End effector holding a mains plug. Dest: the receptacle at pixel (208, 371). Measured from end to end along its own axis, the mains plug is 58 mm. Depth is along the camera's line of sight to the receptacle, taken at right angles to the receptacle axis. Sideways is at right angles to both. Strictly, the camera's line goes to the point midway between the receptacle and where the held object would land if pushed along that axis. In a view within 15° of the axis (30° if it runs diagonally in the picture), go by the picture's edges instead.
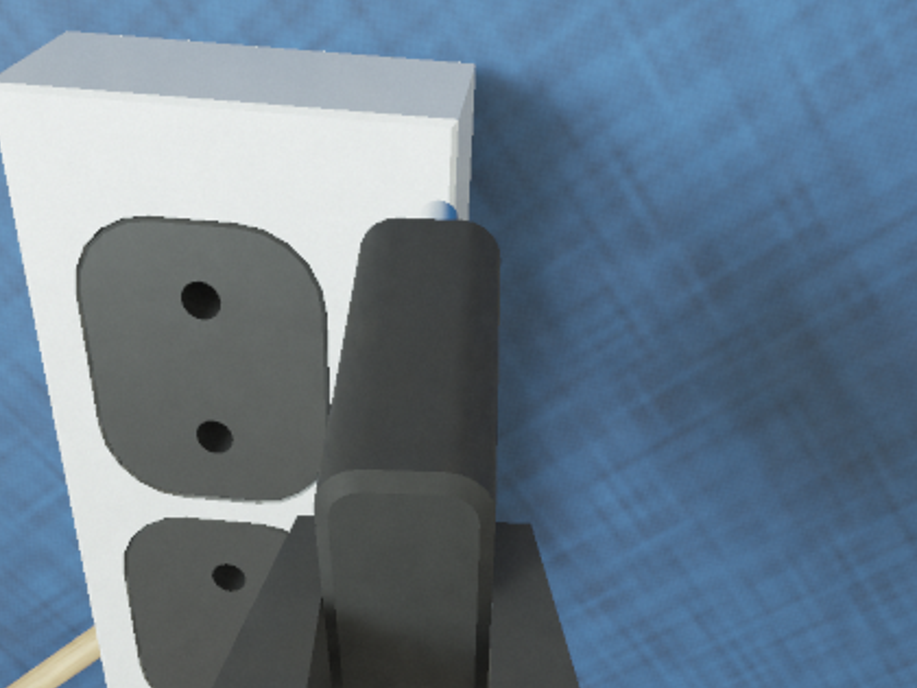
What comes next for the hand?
Swing the mains plug's tail end 6.1° left and 6.1° towards the camera, pivoting on its leading end. Shift the mains plug 21.7 mm left and 25.2 mm away from the camera. Then slide it straight in.
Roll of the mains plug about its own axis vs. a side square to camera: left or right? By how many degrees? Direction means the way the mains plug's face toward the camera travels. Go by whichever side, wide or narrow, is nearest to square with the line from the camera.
left, 4.4°
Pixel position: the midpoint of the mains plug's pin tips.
(439, 293)
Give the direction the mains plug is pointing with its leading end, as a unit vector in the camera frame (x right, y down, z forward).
[0.02, -0.73, 0.68]
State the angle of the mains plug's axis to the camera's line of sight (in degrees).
30.7°
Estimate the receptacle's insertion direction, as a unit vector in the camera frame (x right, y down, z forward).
[0.07, -0.63, 0.78]
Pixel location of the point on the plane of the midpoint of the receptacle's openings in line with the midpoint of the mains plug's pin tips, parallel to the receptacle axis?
(442, 278)
